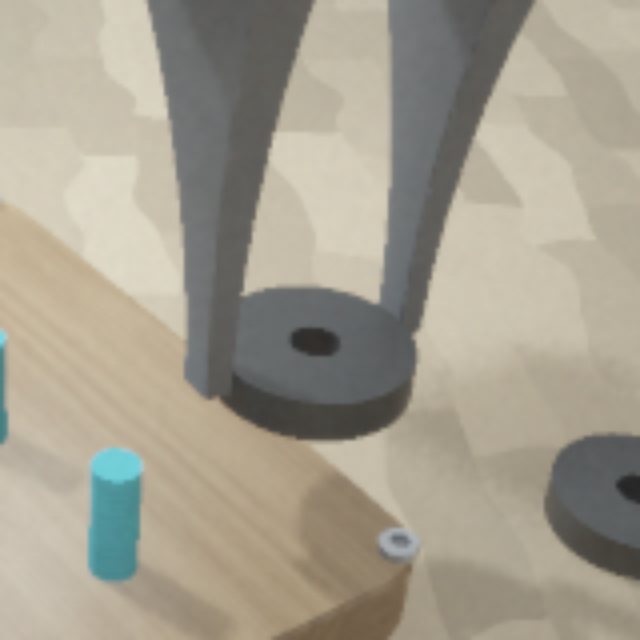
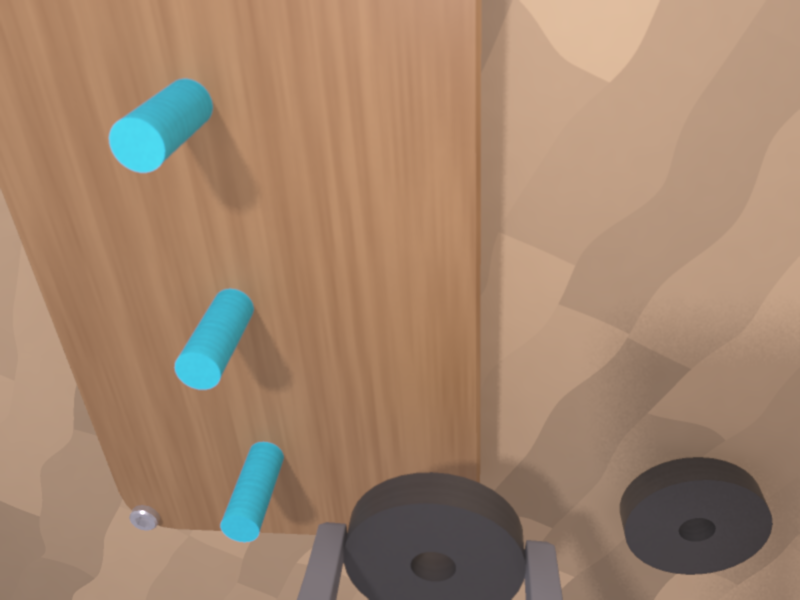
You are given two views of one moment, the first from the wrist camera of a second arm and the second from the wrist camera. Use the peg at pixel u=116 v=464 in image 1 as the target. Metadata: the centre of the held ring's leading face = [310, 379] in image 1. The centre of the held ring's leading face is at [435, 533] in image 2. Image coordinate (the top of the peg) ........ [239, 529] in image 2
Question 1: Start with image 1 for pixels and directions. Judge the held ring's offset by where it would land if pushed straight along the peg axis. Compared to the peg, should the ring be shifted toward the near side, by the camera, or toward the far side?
Toward the near side, 26 mm.
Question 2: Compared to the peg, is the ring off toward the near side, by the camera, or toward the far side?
Toward the far side, 26 mm.
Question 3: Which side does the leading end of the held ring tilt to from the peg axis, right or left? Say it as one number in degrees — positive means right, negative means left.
0
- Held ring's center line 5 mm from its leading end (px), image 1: [313, 353]
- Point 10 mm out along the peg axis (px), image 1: [118, 410]
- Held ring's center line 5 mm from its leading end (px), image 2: [433, 555]
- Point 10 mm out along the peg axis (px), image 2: [223, 573]
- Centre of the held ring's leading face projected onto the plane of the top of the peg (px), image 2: [435, 532]
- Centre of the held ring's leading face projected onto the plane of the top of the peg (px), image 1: [310, 380]
